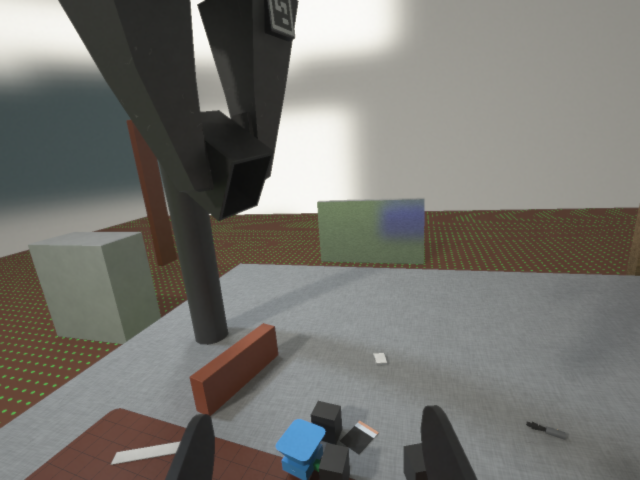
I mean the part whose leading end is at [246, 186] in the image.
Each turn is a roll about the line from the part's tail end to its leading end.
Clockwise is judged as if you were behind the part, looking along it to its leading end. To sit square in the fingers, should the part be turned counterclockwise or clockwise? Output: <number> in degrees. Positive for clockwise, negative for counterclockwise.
-7

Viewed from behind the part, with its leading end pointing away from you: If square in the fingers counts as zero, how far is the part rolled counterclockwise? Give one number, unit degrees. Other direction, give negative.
-7

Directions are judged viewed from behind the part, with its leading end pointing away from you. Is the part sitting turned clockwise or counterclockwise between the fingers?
clockwise

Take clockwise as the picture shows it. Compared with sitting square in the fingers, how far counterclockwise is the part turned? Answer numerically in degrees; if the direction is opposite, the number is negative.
7

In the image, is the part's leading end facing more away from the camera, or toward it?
toward
